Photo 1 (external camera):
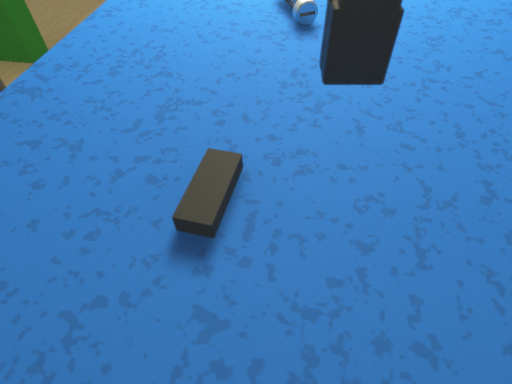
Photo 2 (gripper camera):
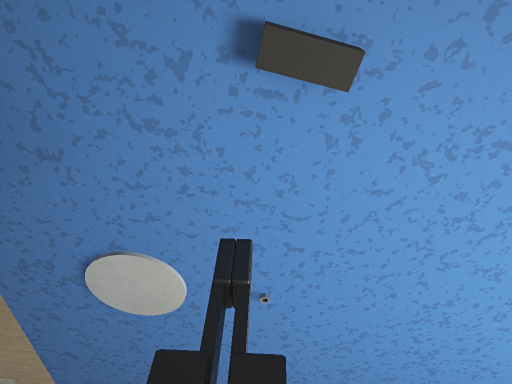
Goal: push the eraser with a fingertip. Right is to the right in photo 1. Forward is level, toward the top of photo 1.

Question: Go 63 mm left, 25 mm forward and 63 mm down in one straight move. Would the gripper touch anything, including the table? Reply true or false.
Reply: false
